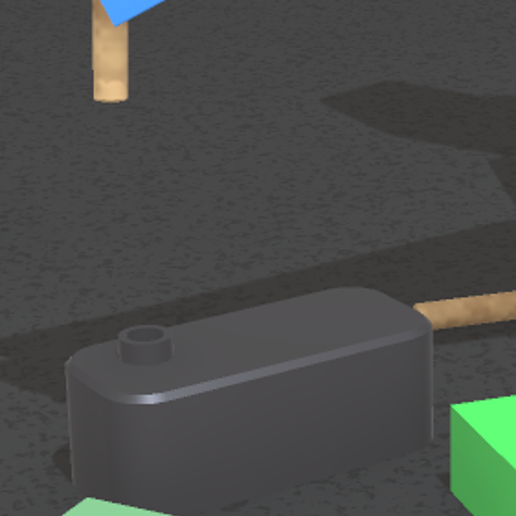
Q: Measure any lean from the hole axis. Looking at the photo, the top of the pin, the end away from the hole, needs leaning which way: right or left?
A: left

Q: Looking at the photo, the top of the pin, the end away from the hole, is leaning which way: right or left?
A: right

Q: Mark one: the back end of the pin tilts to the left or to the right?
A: right

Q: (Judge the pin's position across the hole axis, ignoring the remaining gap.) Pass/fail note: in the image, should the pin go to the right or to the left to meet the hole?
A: To the right

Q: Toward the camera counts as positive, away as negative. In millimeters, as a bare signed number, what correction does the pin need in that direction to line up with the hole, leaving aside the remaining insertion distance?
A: 4

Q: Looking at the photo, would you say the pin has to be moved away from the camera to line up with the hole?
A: No

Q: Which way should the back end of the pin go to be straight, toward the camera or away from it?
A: Toward the camera, by 9°.

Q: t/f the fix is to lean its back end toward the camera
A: true

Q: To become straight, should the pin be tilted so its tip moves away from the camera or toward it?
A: It should be tilted so its tip moves away from the camera.
